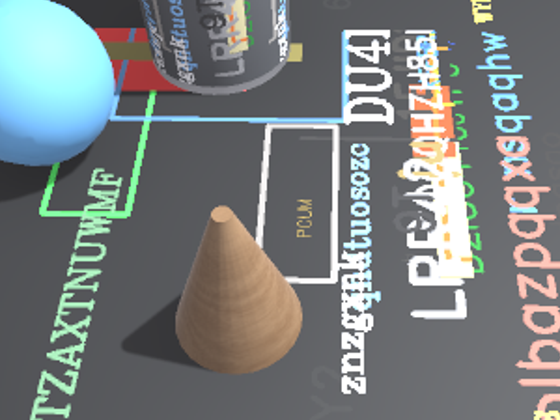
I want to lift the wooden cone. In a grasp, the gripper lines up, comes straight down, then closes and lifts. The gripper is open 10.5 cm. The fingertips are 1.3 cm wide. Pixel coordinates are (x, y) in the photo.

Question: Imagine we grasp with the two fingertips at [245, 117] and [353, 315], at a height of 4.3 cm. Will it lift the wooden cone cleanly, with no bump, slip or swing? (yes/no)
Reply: no
